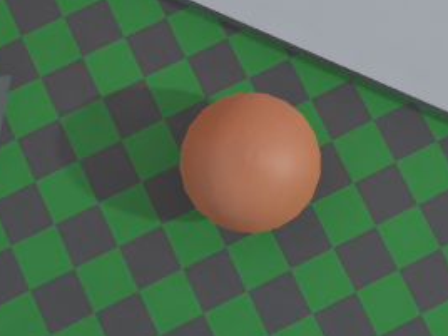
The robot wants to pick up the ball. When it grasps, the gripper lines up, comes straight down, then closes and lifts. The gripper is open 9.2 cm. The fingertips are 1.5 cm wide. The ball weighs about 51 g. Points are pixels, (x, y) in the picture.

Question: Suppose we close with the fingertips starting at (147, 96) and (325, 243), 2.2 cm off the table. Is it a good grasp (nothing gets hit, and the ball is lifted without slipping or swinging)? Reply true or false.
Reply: true
